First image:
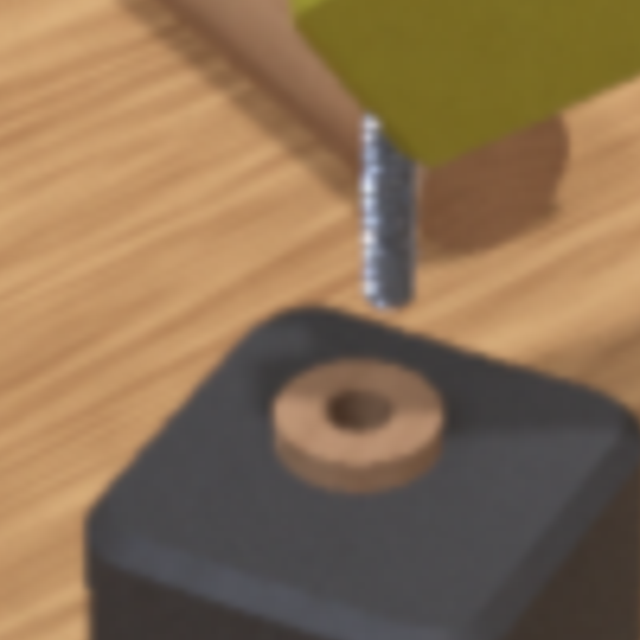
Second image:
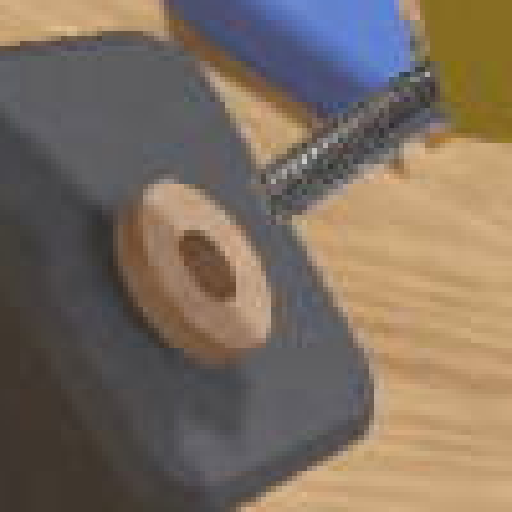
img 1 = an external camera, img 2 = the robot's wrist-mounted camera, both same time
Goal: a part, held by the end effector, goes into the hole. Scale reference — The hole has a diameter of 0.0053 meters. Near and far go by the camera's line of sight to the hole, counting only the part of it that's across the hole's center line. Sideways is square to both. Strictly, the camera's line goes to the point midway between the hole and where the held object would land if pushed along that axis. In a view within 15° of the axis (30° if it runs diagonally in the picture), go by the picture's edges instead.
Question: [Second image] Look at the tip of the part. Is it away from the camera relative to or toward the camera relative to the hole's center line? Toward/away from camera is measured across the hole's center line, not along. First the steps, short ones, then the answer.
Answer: The second image: tip at (271,197), hole at (208,265)
The first image: tip at (390,296), hole at (359,411)
Let g be the gap along the axis, d the offset away from the second image's camera, and s the offset downward in the second image
s ≈ -1.4 mm
In the second image it looks 5.9 mm out along the axis: 0.85 g + 0.53 d = 5.9
In the first image it looks 8.2 mm out along the axis: 0.8 g - 0.56 d + 0.2 s = 8.2
Solving: g = 8.7 mm, d = -2.8 mm
So: toward
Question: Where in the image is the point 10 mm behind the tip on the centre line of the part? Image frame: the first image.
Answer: (390,182)
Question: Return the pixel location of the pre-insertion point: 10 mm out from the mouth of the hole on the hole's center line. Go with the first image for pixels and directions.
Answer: (359,298)
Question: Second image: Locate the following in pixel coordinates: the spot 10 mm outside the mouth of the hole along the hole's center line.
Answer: (315,195)
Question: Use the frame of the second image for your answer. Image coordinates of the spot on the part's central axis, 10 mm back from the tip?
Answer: (386,121)
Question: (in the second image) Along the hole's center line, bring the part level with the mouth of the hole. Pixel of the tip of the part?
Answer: (178,258)
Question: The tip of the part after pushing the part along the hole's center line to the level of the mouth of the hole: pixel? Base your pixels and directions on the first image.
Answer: (389,394)
